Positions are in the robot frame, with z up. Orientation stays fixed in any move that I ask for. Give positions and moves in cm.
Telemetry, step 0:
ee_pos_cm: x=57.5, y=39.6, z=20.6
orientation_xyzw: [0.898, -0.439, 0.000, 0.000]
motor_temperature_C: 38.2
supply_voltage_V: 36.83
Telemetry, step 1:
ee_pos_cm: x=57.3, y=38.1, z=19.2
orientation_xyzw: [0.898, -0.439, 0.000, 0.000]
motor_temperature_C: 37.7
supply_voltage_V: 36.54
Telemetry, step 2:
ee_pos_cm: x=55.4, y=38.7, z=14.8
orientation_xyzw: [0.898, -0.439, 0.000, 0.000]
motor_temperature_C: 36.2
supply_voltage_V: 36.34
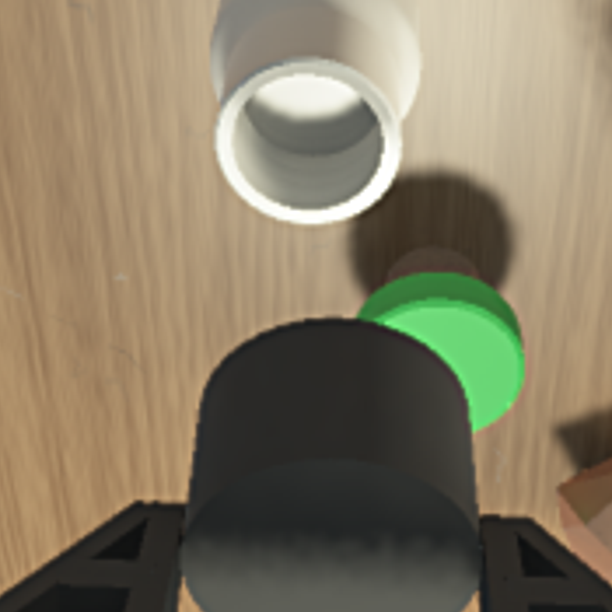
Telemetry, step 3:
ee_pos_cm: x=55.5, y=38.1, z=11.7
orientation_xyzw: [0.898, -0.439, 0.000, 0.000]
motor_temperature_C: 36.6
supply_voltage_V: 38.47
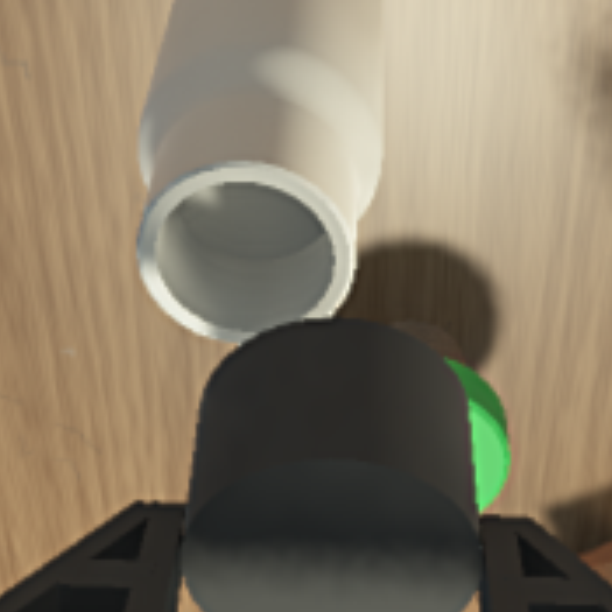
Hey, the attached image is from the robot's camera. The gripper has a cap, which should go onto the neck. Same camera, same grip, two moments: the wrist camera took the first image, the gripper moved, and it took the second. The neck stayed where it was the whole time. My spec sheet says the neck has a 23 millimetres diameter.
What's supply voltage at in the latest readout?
38.47 V
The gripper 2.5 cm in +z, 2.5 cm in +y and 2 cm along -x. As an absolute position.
x=53.5, y=40.6, z=14.2
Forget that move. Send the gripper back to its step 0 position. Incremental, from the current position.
x=2.0, y=1.5, z=8.9
